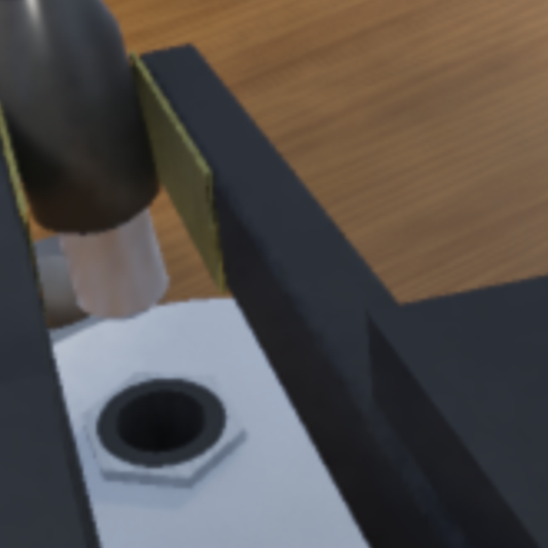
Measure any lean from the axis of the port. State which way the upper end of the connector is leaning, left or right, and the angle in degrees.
Left, 4 degrees
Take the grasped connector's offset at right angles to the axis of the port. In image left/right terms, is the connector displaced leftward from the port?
Yes
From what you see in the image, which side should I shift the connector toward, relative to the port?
The right
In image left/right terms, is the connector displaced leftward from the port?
Yes
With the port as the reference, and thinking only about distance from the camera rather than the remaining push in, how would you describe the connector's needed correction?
Further from the camera
